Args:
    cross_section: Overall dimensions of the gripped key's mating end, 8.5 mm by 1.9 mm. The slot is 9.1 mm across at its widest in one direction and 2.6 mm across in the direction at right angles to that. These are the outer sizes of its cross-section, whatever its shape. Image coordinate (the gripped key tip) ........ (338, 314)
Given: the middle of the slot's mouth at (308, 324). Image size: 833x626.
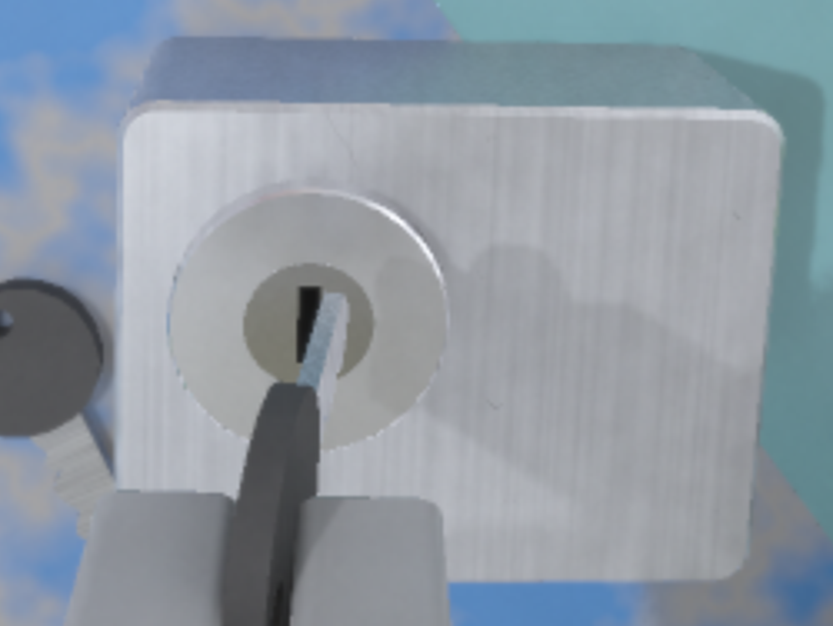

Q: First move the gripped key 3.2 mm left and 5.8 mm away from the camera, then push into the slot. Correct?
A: Not yet. Swing the gripped key's tail end 11° right and 3° toward the camera, pivoting on its tip. Then make that move, and push it straight in.
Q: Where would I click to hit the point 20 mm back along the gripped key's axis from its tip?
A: (300, 451)
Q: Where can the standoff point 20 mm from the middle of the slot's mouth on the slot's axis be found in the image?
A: (311, 442)
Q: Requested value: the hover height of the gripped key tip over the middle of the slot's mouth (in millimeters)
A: 8.3 mm
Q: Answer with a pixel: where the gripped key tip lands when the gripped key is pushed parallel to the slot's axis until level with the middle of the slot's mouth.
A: (335, 273)
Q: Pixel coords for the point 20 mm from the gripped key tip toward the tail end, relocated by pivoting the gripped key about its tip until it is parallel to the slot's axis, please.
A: (346, 440)
